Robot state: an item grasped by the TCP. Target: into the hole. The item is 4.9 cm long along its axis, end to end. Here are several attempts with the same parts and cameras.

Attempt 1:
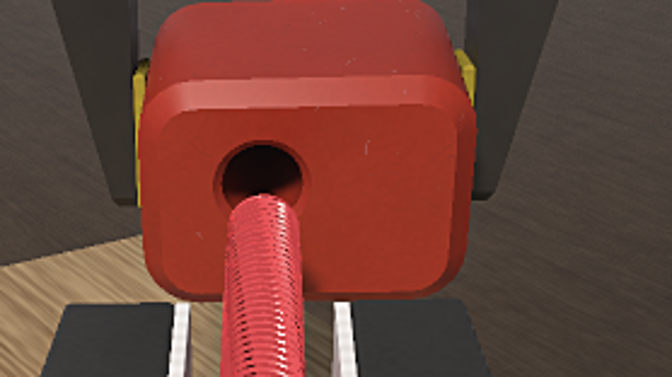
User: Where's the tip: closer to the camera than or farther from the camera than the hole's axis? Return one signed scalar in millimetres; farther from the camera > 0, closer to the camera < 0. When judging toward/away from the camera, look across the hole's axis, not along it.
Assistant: 0

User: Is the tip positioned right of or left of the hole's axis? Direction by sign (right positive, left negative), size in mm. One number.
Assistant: 0

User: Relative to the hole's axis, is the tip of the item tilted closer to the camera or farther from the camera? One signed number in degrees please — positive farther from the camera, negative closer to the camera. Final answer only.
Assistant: 0

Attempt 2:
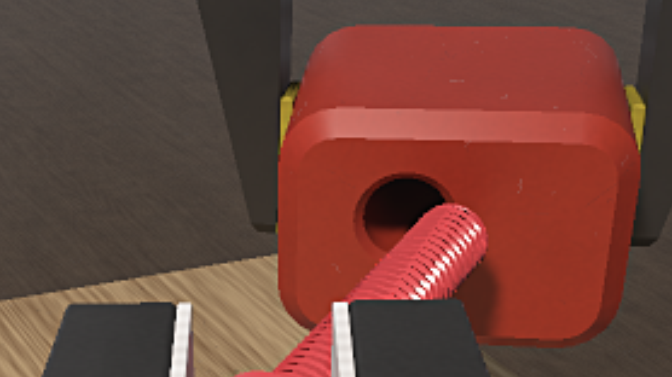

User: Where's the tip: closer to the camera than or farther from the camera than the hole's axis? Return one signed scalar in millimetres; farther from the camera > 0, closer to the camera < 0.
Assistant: -1

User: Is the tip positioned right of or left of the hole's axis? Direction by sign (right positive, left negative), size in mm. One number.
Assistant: 5

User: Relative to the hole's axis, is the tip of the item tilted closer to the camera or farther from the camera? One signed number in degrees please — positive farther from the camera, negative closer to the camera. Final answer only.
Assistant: -1

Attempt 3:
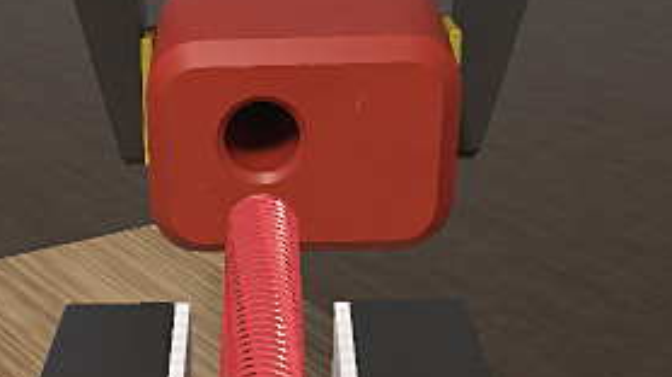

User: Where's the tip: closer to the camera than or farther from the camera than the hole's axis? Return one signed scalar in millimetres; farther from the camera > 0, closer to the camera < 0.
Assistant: 0

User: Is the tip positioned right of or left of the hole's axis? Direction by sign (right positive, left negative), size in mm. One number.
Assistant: 0

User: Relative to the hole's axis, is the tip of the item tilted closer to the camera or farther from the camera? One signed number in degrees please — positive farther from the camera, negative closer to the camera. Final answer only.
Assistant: 0

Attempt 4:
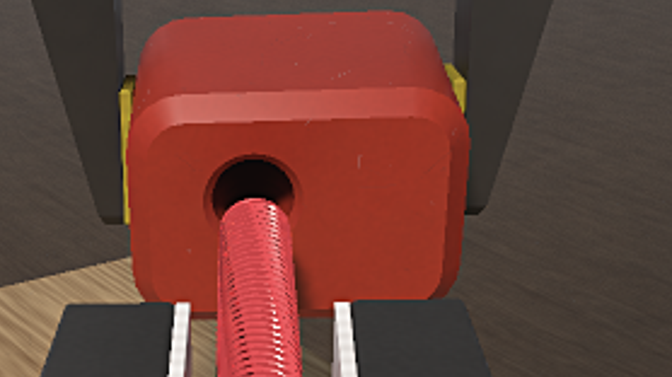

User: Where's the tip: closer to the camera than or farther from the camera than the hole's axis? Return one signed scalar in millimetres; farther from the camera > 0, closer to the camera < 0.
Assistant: 0

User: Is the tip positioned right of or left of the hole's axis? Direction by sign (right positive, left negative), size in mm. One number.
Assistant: 0

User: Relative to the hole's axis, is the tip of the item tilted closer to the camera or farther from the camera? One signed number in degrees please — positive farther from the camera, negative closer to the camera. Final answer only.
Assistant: 0

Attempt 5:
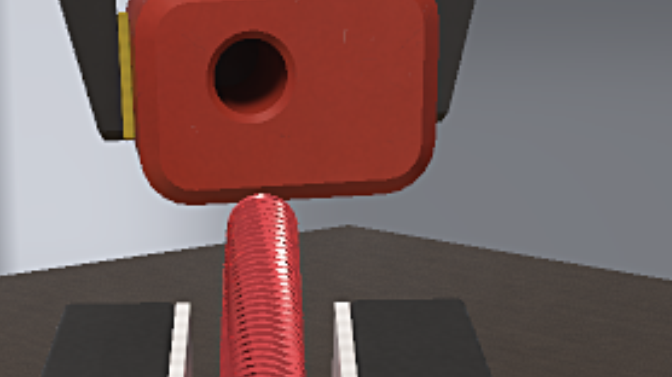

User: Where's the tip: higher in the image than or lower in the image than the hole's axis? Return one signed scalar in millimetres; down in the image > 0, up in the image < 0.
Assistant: 12

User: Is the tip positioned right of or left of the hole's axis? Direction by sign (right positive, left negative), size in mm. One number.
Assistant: -2

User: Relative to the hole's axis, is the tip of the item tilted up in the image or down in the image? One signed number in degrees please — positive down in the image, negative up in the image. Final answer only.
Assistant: -13

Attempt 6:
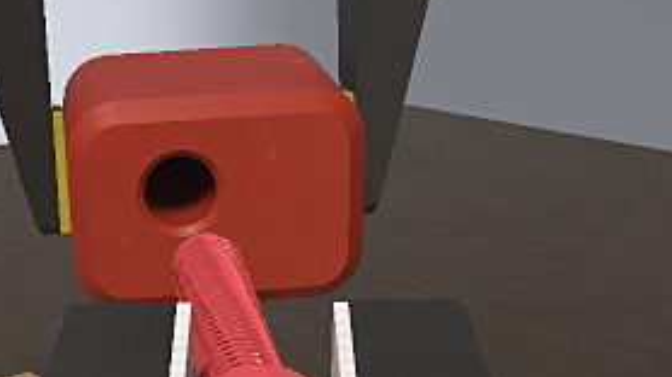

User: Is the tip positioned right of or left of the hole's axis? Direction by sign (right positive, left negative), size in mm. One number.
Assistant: 0

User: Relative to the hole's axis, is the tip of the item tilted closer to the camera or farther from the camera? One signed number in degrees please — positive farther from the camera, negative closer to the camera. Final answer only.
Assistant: 0

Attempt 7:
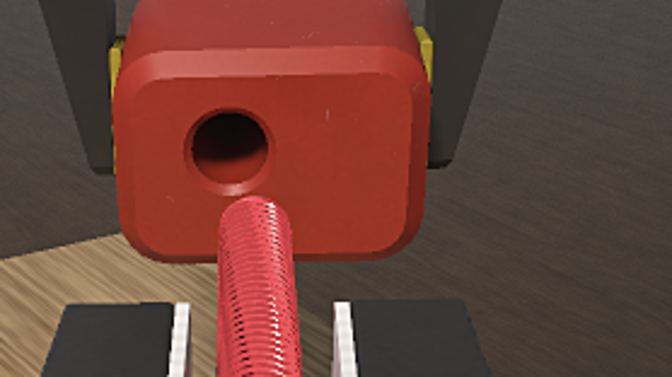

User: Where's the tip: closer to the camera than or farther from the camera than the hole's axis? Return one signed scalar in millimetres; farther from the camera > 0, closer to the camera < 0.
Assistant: 0

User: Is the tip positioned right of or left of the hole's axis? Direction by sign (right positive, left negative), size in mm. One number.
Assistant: 3

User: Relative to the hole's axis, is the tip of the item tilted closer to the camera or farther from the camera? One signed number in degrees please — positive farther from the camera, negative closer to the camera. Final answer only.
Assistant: 0

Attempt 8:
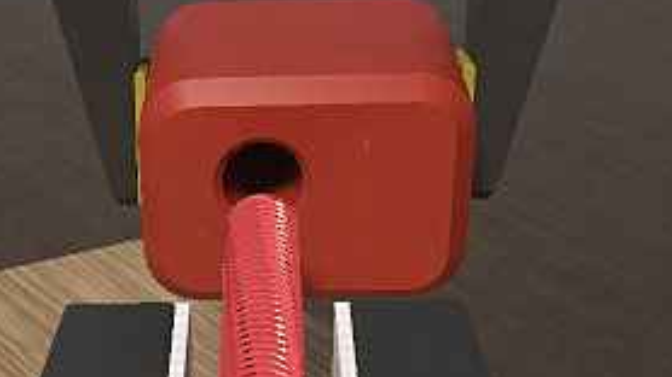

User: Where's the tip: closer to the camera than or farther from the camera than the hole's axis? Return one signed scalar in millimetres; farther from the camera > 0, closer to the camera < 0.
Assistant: 0

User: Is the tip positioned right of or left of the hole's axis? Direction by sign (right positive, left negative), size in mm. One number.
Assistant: 0

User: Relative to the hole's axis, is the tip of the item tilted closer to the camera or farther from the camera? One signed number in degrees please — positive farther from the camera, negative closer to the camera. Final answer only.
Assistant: 0
